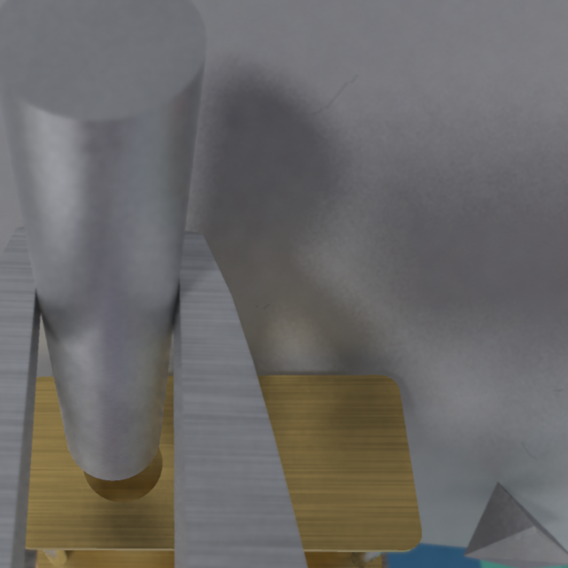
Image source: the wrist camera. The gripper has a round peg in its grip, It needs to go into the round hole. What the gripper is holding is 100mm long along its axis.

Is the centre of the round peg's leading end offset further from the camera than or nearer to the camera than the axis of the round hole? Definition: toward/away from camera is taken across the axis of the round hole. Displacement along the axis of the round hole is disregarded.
nearer
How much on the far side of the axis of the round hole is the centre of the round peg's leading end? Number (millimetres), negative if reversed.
-4.5
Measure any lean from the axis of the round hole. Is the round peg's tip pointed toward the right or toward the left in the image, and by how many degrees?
Toward the left, 3°
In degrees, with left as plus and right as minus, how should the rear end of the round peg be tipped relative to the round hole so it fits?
+3°
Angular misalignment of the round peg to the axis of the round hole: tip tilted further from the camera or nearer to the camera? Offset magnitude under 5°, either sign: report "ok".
ok
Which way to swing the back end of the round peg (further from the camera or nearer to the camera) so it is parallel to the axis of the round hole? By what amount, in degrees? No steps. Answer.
further, 1°
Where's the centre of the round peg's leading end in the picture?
[113, 434]
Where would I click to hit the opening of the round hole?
[122, 462]
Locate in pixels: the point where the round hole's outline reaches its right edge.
[161, 455]
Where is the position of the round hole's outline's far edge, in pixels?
[116, 425]
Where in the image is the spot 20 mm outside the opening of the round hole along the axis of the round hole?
[117, 433]
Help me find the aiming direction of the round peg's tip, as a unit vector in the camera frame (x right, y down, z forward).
[0.00, 0.47, 0.88]
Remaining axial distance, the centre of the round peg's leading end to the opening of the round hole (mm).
33.0 mm
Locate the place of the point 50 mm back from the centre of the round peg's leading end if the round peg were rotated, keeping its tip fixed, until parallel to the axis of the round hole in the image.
[91, 314]
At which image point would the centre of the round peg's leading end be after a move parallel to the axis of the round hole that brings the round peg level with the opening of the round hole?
[122, 482]
